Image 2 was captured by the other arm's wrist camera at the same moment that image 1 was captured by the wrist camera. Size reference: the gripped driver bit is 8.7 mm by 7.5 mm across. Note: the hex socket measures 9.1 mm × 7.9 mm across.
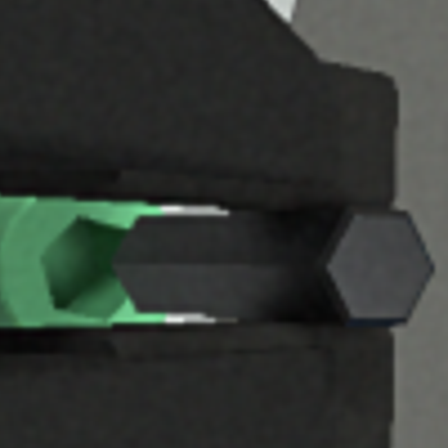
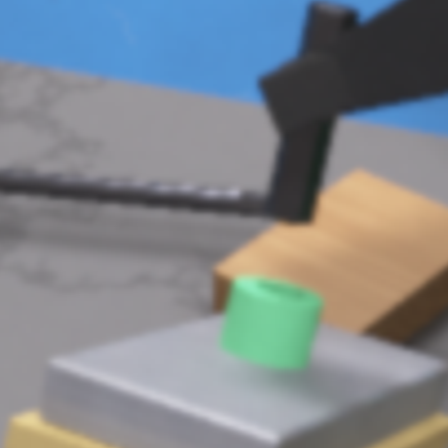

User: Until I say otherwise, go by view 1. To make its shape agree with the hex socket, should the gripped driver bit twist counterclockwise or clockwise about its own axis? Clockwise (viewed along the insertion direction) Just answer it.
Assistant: clockwise

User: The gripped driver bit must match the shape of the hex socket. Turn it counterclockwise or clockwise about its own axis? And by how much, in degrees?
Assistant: clockwise, 13°

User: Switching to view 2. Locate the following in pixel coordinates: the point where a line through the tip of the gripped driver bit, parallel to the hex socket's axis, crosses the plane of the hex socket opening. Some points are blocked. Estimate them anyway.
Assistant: (271, 288)

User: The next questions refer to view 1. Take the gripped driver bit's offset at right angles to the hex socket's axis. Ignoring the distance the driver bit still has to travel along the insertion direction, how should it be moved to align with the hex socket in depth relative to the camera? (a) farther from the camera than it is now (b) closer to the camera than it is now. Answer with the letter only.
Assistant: b

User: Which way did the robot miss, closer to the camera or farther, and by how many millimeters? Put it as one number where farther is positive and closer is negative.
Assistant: +1 mm

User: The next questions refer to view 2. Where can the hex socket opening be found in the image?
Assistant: (279, 289)

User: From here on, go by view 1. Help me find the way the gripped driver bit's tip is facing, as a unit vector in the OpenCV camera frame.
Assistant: [-0.59, -0.01, 0.81]

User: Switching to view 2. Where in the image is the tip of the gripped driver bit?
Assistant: (287, 220)

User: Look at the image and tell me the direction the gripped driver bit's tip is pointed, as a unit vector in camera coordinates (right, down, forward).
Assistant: [-0.16, 0.92, 0.36]

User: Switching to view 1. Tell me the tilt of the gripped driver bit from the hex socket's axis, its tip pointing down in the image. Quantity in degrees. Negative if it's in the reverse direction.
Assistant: 4

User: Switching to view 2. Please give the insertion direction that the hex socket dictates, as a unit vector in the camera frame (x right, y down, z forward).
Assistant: [-0.20, 0.93, 0.30]

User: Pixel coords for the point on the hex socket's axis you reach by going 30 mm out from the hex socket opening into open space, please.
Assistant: (323, 113)

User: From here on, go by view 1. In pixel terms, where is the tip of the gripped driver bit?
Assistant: (161, 264)

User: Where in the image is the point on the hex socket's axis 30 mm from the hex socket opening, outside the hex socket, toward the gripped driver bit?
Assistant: (241, 300)

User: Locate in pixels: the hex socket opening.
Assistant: (92, 269)

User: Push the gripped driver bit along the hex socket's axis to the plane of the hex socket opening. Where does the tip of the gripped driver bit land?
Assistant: (107, 253)

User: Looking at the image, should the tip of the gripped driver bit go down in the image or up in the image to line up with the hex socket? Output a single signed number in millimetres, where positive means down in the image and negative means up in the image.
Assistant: 1

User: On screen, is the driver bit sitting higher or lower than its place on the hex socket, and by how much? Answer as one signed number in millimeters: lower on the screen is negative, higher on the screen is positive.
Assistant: +1 mm

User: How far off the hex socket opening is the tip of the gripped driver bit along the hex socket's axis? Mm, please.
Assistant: 12 mm
